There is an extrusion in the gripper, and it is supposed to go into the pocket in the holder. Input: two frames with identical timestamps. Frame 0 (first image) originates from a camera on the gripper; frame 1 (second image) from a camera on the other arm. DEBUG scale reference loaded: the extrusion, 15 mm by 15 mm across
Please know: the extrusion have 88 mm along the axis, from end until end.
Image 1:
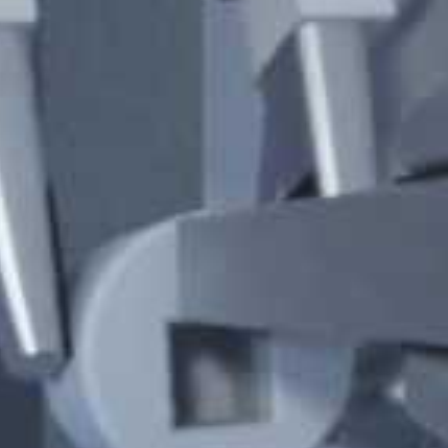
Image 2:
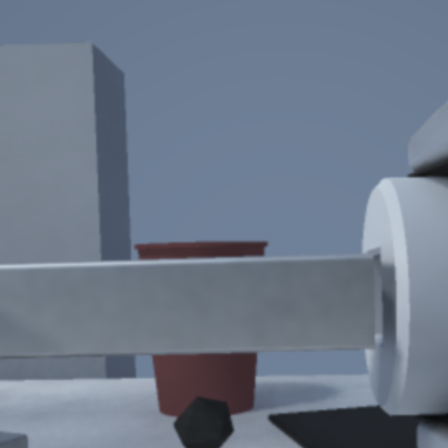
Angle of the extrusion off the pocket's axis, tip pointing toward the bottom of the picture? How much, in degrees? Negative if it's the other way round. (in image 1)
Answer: -3
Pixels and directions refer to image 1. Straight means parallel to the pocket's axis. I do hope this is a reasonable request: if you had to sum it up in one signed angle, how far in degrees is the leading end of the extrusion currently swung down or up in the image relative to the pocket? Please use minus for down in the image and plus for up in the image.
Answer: +3°
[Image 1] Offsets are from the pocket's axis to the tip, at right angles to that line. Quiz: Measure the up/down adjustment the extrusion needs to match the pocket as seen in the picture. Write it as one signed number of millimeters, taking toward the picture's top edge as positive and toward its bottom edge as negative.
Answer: -15 mm
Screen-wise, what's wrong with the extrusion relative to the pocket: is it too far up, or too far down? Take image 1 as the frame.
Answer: It's too far up on the screen.
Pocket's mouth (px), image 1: (224, 373)
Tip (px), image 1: (227, 268)
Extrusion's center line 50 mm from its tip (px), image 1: (373, 264)
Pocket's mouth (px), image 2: (374, 296)
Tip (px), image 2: (369, 300)
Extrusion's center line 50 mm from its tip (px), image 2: (68, 308)
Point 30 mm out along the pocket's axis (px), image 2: (211, 300)
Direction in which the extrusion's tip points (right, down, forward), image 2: [1.00, -0.03, -0.03]
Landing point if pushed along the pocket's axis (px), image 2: (388, 299)
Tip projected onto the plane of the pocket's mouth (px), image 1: (220, 270)
